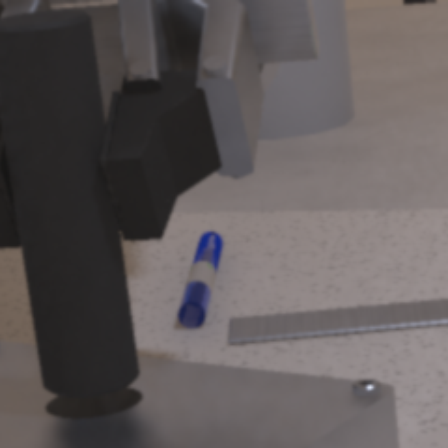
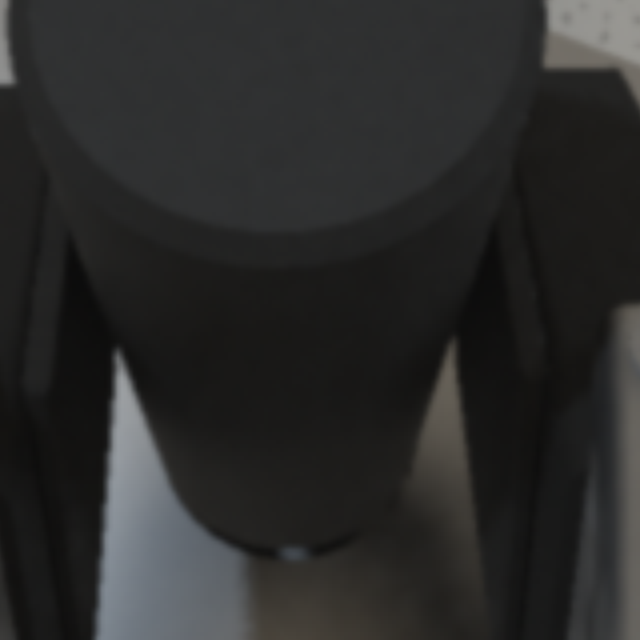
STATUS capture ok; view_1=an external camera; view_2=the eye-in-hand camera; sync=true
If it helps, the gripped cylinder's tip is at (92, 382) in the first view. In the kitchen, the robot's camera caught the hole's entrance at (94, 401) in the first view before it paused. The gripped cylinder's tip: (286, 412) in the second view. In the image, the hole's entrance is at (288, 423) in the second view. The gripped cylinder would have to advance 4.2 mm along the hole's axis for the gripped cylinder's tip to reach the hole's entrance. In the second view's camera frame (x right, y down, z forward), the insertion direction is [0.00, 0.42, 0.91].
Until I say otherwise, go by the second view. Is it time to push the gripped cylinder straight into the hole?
Yes. It's lined up and straight, so slide it straight in.
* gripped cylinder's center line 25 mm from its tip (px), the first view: (74, 266)
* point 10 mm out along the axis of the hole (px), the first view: (87, 356)
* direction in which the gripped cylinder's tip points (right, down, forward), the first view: [0.08, 0.92, 0.39]
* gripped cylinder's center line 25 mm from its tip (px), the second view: (284, 330)
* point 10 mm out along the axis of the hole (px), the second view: (287, 396)
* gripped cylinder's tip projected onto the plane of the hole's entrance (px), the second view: (286, 423)
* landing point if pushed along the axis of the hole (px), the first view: (94, 401)
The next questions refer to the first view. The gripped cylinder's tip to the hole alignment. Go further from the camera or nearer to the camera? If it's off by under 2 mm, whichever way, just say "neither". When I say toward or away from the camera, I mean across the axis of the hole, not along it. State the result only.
neither
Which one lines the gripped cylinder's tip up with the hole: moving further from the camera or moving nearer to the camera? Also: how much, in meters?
0.0001 m further
